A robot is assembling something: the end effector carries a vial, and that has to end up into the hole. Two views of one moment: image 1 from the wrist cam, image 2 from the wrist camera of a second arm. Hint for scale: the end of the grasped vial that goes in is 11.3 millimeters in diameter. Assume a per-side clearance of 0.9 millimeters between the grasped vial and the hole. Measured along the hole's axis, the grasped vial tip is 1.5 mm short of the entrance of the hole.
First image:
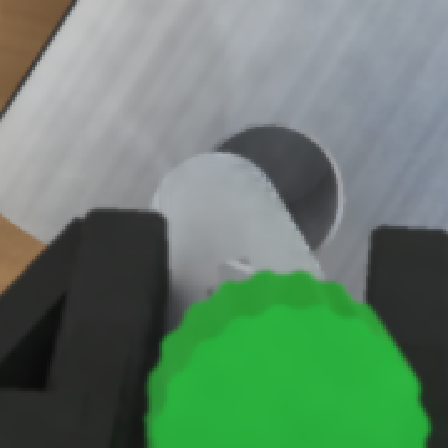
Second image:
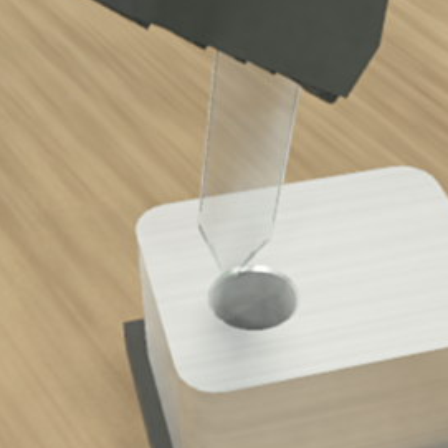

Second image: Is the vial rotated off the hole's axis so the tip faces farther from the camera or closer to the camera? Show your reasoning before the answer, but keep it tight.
Tip at [229, 270]
30 mm back along its center line: [250, 119]
If it were straight, that would be at [227, 106]
The difference has a component of 10.7 px closer to the camera
At about 4.36 px/mm, that's 10.7 / 4.36 = 2.5 mm
Its rear end leans asin(2.5 / 30) = 5° that way, so its tip points farther from the camera
So: Farther
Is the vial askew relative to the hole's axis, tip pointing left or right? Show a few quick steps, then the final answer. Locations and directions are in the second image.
Tip at [229, 270]
30 mm back along its center line: [250, 119]
If it were straight, that would be at [227, 106]
The difference has a component of 23.2 px right
At about 7.55 px/mm, that's 23.2 / 7.55 = 3.1 mm
Its rear end leans asin(3.1 / 30) = 6° that way, so its tip points left
So: Left
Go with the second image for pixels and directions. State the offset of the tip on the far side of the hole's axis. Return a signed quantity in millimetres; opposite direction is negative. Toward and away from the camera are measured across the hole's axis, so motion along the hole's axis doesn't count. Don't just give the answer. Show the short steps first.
The second image: tip at [229, 270], hole at [253, 297]
The first image: tip at [207, 195], hole at [268, 198]
Let g be the gap along the axis, d the offset away from the second image's camera, and s the offset to the right in the second image
s ≈ -3.7 mm
In the second image it looks 4.1 mm out along the axis: 0.71 g + 0.71 d + 0.01 s = 4.1
In the first image it looks 0.2 mm out along the axis: 0.21 g - 0.65 d - 0.73 s = 0.2
Solving: g = 1.5 mm, d = 4.3 mm
So: +4.3
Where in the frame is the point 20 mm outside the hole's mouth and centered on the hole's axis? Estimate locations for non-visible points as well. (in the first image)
[263, 252]
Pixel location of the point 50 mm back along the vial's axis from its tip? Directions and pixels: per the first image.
[265, 368]
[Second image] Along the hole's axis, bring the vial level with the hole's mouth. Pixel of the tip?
[229, 277]
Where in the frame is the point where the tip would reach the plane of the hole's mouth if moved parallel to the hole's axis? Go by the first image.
[208, 191]
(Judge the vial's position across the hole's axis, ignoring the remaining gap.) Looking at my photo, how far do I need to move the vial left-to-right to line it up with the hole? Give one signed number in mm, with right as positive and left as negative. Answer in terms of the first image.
+5.7 mm
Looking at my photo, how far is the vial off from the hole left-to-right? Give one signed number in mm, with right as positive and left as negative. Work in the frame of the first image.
-5.7 mm
